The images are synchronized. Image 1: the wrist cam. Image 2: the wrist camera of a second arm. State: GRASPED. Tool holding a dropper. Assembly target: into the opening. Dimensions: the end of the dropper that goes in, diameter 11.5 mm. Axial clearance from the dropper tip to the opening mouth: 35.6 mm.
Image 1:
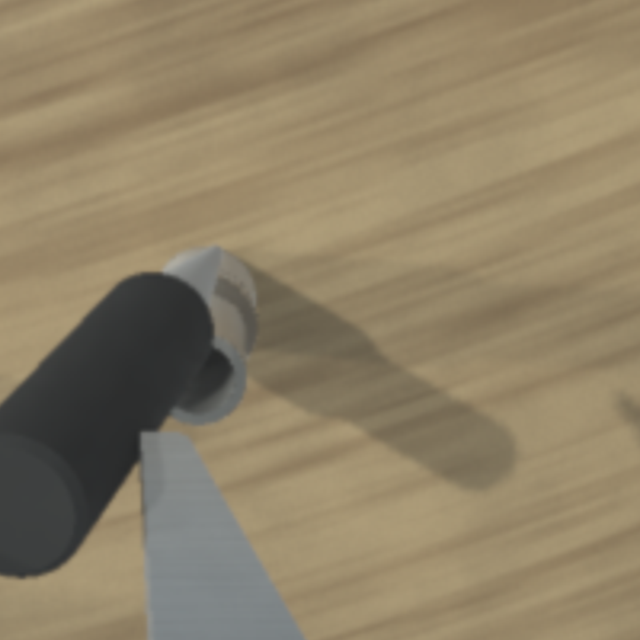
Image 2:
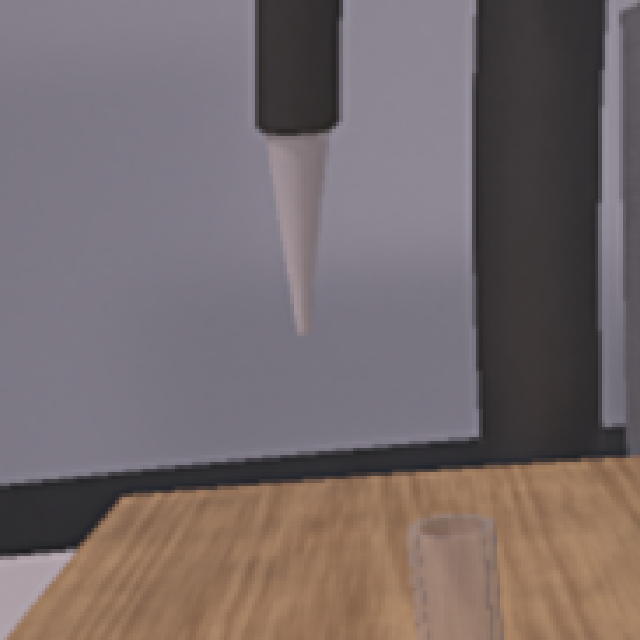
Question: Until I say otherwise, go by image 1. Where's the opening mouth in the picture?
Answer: (198, 379)
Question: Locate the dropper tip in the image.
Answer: (215, 252)
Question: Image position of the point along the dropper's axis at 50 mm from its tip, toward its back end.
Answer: (133, 356)
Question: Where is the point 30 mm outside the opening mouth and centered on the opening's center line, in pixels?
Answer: (195, 422)
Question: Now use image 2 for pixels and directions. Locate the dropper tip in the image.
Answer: (304, 332)
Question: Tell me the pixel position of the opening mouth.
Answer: (450, 526)
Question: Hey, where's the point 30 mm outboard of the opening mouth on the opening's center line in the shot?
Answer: (439, 362)
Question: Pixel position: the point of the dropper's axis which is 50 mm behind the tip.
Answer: (298, 58)
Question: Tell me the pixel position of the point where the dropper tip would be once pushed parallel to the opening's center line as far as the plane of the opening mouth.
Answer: (320, 519)
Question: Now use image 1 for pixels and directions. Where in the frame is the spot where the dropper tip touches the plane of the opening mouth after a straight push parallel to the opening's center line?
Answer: (216, 221)
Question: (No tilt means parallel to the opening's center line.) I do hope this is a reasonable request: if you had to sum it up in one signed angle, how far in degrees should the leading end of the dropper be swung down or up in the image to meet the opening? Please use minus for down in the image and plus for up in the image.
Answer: -6.0°
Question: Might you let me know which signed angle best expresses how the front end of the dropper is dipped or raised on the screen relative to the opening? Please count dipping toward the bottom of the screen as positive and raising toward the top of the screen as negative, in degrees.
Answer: -6.0°
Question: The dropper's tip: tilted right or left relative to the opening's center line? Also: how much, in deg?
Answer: right, 10.7 degrees
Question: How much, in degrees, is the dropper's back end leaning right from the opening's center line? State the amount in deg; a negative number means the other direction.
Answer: -10.7
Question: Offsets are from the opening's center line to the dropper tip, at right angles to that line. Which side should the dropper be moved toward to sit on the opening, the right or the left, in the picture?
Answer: left
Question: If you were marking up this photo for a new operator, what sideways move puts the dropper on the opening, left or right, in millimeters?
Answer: Left, 2.8 mm
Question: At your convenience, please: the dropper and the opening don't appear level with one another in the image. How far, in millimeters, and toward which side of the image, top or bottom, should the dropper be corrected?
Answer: Toward the bottom, 27.1 mm
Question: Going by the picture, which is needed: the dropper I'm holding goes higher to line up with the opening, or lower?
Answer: lower
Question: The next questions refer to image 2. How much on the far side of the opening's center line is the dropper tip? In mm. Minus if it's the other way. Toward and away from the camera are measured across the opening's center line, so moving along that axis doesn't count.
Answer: +12.5
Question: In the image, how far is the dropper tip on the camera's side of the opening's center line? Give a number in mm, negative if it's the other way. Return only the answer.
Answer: -12.5
